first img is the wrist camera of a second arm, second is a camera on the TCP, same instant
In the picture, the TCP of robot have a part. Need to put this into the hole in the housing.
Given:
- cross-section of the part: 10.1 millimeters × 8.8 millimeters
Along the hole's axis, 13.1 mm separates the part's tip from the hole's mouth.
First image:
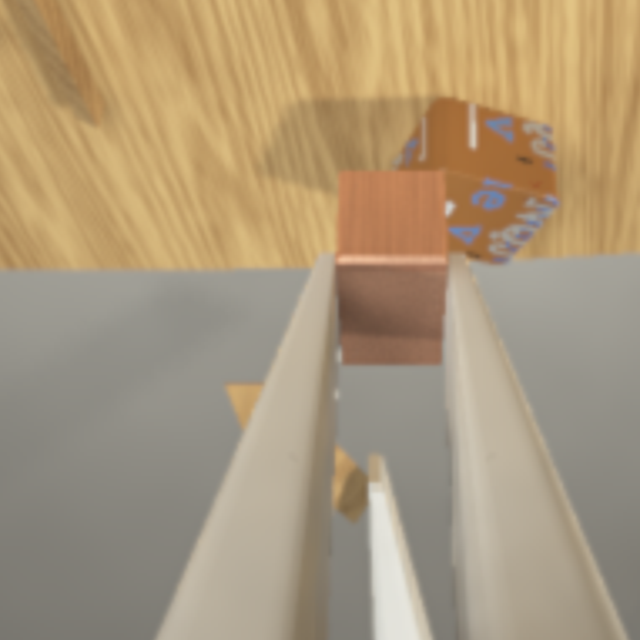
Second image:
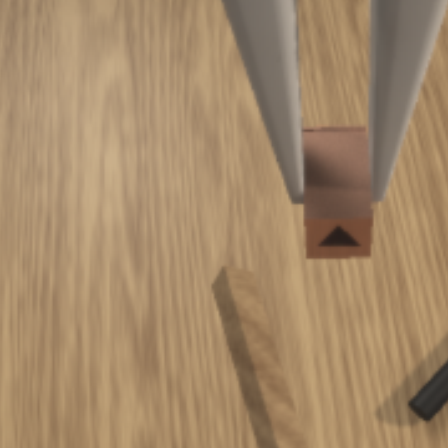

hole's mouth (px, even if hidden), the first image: (391, 320)
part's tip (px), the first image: (246, 398)
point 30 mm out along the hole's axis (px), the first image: (391, 407)
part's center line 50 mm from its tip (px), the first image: (338, 482)
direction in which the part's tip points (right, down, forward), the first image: [-0.28, -0.62, -0.73]
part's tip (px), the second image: (228, 272)
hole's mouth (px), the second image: (338, 239)
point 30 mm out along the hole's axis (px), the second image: (342, 352)
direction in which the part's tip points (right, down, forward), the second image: [-0.30, -0.89, 0.34]
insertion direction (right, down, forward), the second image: [-0.02, -0.88, 0.48]
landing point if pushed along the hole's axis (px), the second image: (230, 223)
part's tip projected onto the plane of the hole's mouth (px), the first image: (238, 359)
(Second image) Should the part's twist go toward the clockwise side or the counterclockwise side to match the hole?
clockwise
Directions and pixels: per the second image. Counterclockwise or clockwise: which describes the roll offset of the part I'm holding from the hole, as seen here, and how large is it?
Counterclockwise, 6°.
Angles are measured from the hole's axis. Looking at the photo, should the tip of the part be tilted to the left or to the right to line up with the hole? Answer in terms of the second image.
To the right.
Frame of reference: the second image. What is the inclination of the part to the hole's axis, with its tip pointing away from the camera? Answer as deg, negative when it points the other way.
-7
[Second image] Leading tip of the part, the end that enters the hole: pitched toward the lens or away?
Toward the lens
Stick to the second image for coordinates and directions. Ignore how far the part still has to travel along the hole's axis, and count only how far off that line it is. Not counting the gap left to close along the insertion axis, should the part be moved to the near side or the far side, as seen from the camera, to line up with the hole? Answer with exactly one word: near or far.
far
